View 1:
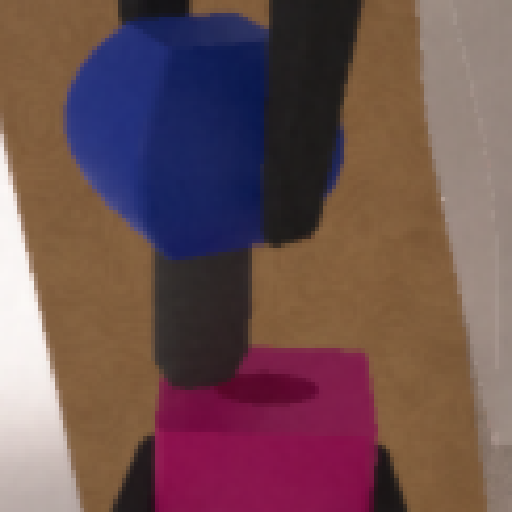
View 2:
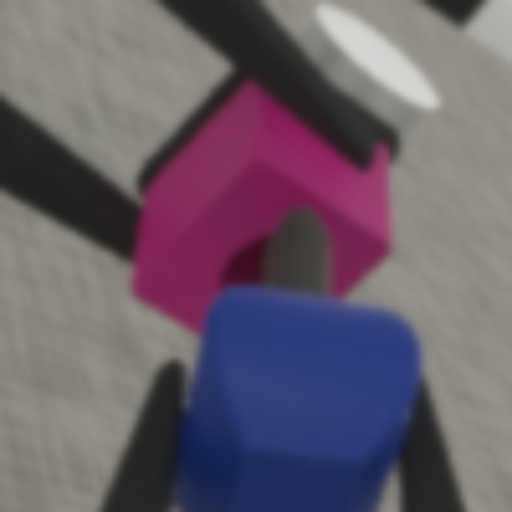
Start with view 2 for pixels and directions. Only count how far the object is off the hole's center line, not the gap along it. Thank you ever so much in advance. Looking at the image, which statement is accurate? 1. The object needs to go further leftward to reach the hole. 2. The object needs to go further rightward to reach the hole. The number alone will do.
1

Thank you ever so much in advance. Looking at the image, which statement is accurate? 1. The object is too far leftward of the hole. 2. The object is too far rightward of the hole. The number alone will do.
2

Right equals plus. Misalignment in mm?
4.0 mm

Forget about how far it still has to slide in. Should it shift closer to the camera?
No

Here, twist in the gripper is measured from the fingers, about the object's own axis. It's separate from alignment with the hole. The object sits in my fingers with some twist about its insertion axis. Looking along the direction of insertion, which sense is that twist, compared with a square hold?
Clockwise

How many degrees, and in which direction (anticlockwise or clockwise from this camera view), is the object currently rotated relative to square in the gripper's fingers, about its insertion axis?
9°, clockwise

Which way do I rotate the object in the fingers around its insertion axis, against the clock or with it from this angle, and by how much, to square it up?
Against the clock, 9°

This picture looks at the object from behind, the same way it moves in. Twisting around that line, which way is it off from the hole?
Counterclockwise.
